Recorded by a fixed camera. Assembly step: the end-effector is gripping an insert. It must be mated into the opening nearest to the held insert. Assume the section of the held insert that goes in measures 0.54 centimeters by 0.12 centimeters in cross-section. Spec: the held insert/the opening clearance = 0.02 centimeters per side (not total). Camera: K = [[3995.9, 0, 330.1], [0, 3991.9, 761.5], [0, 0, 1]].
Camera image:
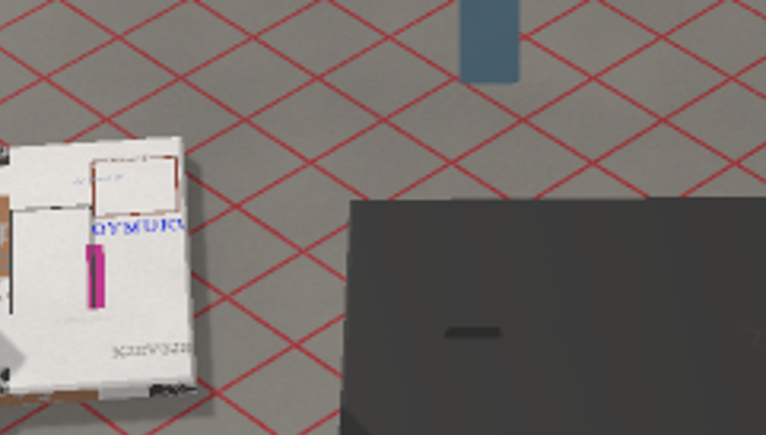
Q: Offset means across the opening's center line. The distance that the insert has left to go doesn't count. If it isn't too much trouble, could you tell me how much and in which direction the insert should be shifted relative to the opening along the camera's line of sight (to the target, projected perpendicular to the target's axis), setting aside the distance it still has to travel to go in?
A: 6.7 mm toward the camera
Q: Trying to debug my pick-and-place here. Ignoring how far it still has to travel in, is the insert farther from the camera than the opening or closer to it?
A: Farther
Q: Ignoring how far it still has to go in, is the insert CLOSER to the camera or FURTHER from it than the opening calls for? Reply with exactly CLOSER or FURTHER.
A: FURTHER
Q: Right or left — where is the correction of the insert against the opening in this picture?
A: Left
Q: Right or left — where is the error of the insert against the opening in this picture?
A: Right
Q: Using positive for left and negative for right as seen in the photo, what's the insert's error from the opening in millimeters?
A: -1.7 mm
